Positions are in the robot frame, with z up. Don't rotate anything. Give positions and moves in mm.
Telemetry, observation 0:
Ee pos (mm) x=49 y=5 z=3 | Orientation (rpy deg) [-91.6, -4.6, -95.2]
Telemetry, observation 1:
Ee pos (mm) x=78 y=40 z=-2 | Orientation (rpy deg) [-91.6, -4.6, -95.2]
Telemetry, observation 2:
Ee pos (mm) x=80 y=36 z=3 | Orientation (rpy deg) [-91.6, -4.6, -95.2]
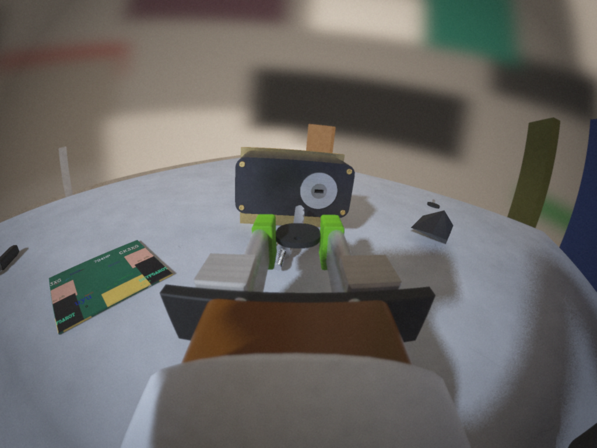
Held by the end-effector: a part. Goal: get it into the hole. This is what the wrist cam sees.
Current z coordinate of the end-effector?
3
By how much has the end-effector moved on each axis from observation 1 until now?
x=2 y=-4 z=5
